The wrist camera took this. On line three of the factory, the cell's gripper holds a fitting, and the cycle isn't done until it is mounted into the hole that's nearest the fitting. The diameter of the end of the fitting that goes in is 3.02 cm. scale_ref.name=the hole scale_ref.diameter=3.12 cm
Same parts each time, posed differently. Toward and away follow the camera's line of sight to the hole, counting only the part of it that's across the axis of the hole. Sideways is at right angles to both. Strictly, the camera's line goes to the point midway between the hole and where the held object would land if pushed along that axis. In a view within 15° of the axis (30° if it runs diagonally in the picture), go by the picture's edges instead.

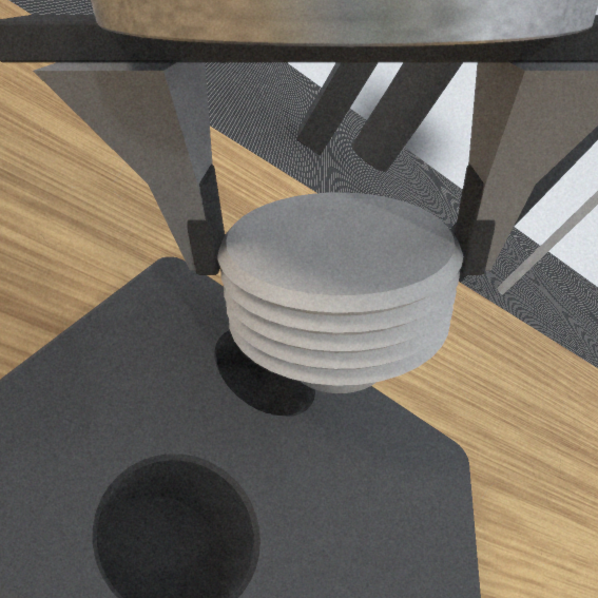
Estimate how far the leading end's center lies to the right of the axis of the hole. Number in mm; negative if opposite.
+14
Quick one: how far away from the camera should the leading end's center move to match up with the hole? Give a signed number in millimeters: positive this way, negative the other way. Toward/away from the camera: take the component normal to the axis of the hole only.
-6
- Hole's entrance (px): [267, 369]
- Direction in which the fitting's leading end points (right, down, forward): [0.00, 0.78, 0.62]

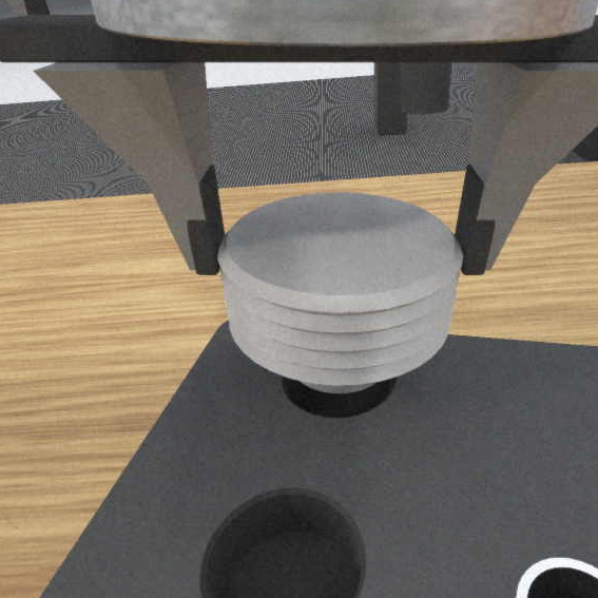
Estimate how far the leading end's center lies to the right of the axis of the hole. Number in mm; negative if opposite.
0
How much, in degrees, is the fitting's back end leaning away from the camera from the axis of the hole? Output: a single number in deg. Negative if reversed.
+0.2
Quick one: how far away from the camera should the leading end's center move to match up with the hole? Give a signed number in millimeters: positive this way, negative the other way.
-3
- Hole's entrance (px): [339, 374]
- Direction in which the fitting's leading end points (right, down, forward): [0.00, 0.78, 0.62]

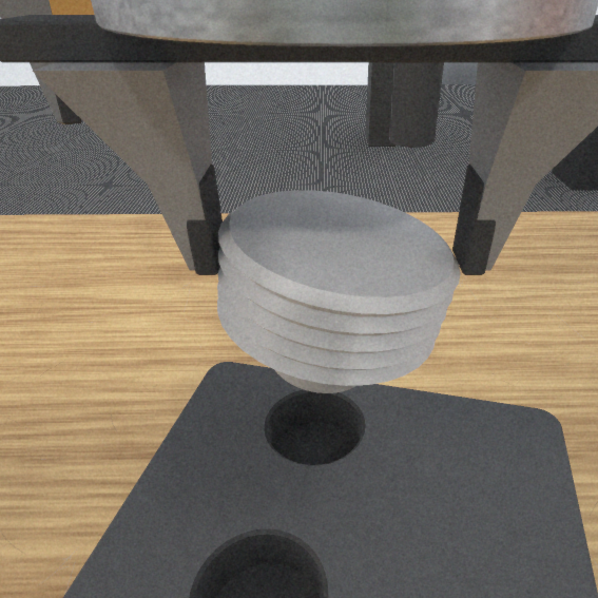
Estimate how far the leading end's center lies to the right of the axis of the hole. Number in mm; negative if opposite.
+2
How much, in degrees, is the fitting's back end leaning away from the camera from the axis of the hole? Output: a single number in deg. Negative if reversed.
+0.1
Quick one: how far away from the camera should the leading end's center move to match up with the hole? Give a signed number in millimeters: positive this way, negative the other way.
+1
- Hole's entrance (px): [314, 423]
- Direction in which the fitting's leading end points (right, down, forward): [-0.16, 0.78, 0.61]

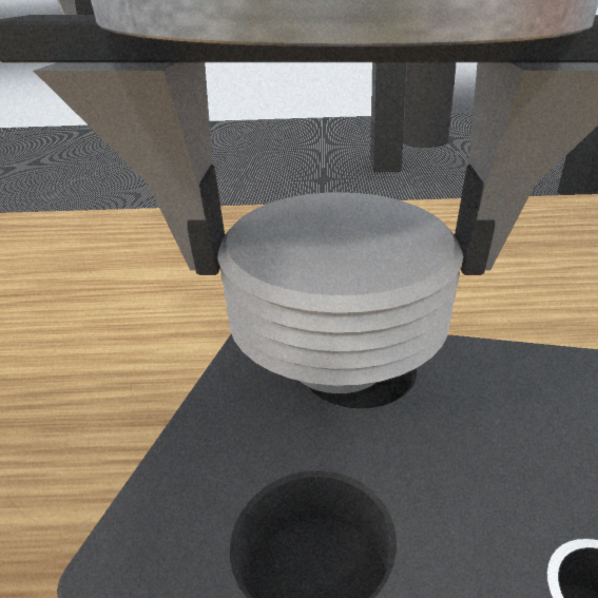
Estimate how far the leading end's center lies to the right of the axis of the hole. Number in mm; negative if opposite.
-6
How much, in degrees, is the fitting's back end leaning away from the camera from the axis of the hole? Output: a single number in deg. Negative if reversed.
-3.5
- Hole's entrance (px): [359, 369]
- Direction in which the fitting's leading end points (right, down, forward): [0.00, 0.78, 0.62]

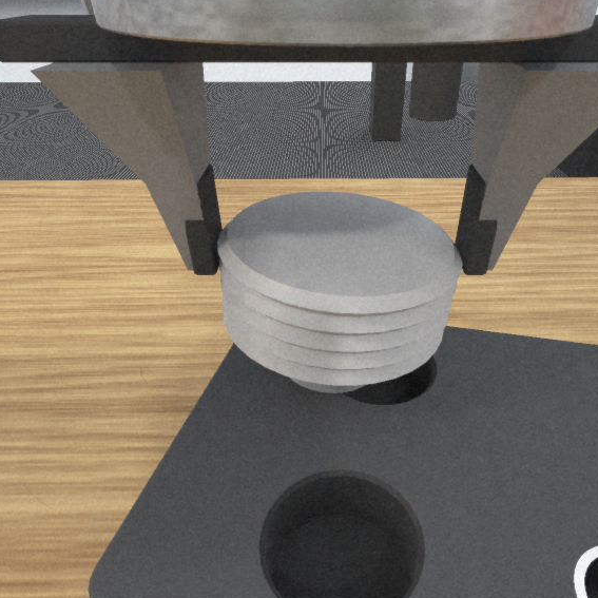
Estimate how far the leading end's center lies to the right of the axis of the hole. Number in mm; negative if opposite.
-14
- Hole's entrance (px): [379, 363]
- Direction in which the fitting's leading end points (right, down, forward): [-0.08, 0.78, 0.62]

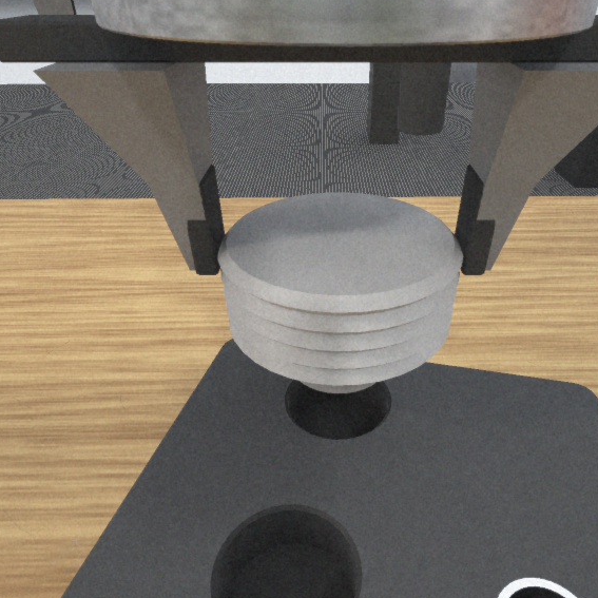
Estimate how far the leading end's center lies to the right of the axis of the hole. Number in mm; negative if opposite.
0
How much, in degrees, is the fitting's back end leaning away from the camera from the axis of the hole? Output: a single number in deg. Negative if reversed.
0.0
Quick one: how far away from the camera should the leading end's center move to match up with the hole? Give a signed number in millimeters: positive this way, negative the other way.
0
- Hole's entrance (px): [338, 397]
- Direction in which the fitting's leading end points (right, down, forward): [0.00, 0.78, 0.62]

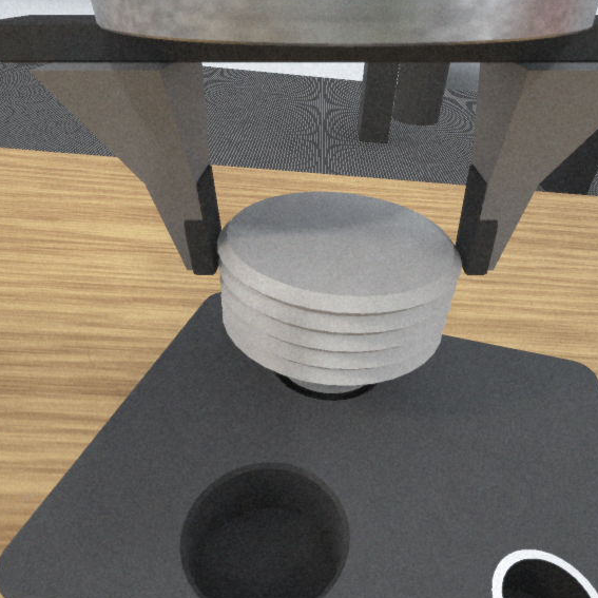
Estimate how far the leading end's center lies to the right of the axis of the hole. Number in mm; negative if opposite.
0
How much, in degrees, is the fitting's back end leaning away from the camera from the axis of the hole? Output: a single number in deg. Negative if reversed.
+0.3
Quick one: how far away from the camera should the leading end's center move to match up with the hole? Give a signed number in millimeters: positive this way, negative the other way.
0
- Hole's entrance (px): [328, 358]
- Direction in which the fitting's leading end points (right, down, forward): [-0.08, 0.78, 0.62]

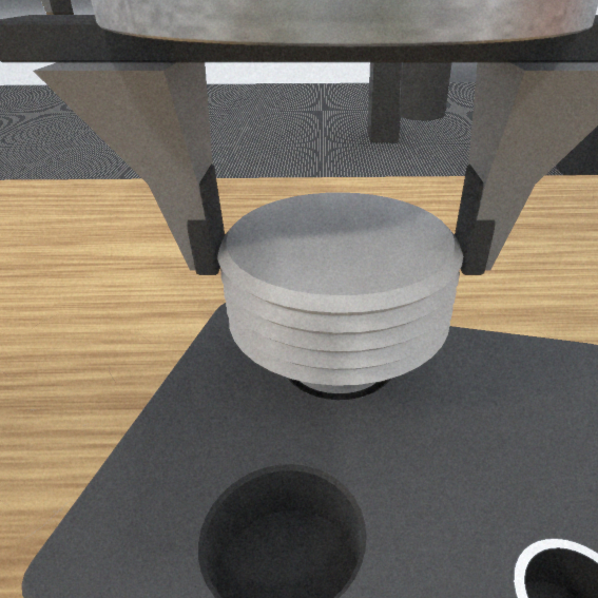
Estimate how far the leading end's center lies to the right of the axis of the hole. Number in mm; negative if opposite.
0
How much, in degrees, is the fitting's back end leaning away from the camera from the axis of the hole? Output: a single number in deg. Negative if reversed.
-0.2
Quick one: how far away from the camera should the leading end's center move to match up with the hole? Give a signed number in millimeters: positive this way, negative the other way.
0
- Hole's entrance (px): [339, 358]
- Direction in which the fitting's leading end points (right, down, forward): [0.00, 0.78, 0.62]
